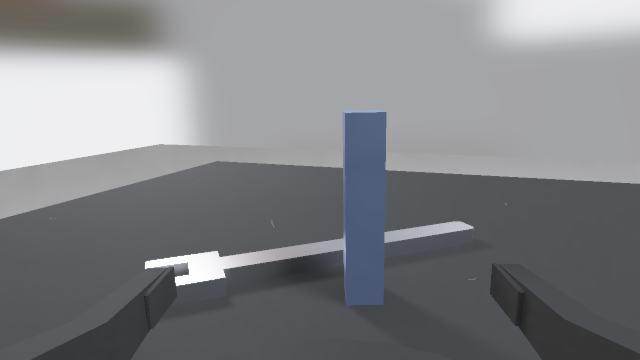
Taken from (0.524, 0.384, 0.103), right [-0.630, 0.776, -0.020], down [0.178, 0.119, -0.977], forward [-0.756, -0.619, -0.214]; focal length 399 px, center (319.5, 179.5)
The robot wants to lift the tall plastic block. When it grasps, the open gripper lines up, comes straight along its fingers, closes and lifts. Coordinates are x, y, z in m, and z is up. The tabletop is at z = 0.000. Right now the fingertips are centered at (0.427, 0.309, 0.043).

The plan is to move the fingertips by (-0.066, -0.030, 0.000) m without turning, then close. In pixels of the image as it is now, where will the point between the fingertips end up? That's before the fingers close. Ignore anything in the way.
(362, 216)

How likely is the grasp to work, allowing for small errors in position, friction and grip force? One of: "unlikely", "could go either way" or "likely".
likely

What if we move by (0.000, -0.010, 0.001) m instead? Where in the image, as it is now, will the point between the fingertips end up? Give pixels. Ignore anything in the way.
(309, 270)

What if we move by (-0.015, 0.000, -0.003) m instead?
(357, 271)

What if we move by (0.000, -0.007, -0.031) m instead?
(318, 354)

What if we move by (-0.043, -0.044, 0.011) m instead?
(311, 200)

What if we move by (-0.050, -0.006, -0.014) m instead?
(388, 263)

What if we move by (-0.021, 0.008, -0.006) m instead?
(383, 280)

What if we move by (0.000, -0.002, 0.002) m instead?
(326, 274)
